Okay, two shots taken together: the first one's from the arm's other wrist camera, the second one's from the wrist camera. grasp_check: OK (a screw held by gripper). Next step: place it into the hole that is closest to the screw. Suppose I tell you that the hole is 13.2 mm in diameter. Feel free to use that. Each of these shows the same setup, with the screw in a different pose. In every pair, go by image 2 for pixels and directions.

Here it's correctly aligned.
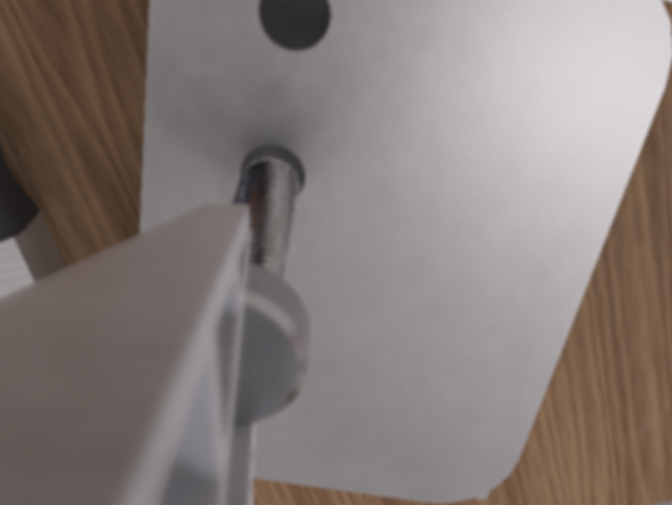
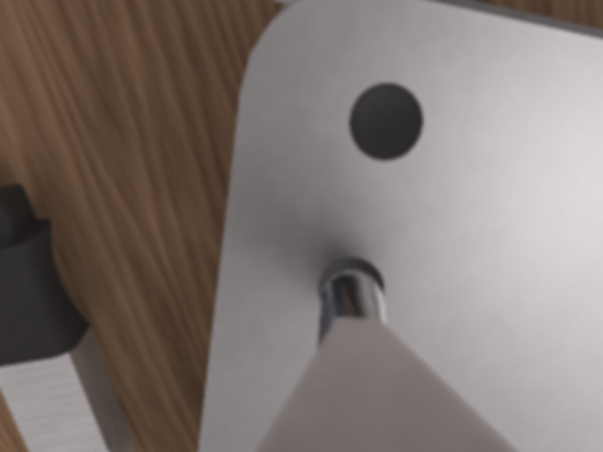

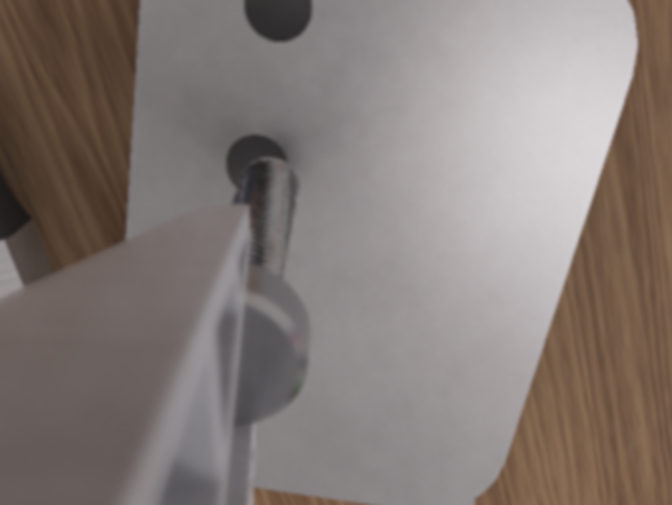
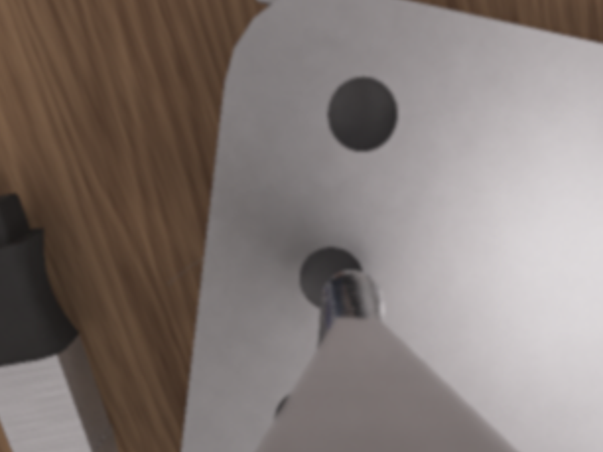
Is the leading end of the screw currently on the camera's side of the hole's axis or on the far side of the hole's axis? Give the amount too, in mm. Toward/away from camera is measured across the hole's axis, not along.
Far side, 0.9 mm
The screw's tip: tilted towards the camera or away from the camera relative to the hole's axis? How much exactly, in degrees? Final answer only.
Towards, 6°
